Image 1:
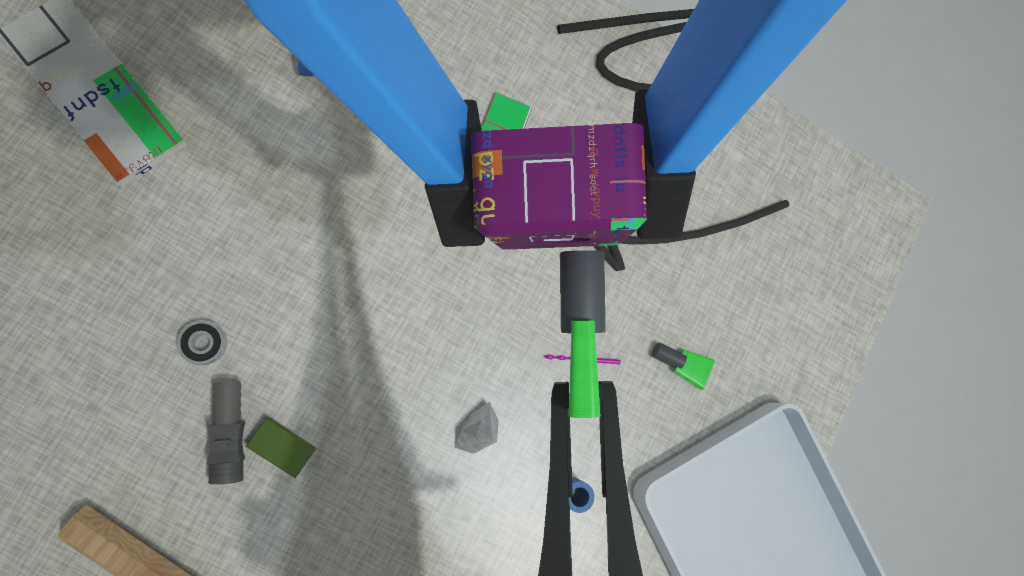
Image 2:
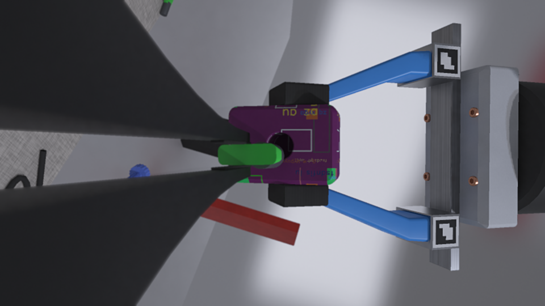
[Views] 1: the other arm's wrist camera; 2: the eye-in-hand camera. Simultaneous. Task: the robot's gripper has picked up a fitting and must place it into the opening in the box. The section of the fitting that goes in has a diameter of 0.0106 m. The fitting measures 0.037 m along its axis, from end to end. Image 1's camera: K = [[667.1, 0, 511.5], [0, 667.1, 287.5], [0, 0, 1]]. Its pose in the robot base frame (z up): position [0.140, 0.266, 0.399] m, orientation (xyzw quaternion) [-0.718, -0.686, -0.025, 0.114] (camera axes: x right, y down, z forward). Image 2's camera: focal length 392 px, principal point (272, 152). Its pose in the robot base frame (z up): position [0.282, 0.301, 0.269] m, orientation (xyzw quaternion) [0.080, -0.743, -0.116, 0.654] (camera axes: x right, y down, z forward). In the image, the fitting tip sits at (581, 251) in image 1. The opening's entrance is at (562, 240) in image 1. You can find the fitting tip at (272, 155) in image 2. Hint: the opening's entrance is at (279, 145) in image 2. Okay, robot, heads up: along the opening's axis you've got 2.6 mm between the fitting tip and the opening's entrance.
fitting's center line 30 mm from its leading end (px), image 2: (252, 154)
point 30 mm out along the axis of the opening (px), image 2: (261, 144)
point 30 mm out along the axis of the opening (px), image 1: (567, 369)

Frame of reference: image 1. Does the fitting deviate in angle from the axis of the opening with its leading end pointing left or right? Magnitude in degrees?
right, 1°

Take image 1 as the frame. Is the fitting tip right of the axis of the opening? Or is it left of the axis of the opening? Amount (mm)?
right, 4.4 mm
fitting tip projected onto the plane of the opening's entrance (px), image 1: (581, 240)
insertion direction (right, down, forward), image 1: [-0.03, -1.00, 0.01]
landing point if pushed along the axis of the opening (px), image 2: (273, 155)
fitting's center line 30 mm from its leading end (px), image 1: (583, 378)

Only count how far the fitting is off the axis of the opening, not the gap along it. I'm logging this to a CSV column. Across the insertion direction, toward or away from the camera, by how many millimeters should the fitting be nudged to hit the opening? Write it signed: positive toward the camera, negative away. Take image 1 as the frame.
2.7

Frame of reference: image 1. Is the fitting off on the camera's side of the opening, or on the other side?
the other side
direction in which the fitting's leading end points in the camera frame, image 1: [-0.01, -1.00, 0.01]

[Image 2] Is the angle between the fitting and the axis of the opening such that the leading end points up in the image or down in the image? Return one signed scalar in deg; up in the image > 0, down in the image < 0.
-1
